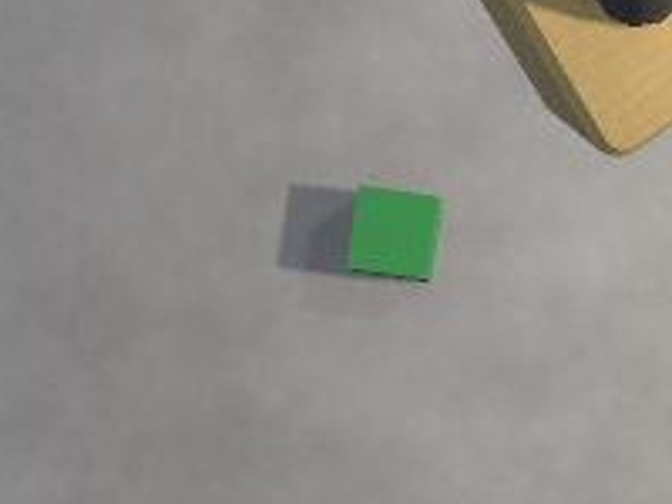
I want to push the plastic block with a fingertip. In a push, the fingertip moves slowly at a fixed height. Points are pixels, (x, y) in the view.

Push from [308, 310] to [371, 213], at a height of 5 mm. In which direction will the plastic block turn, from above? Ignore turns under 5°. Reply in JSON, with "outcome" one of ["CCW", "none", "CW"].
{"outcome": "CW"}
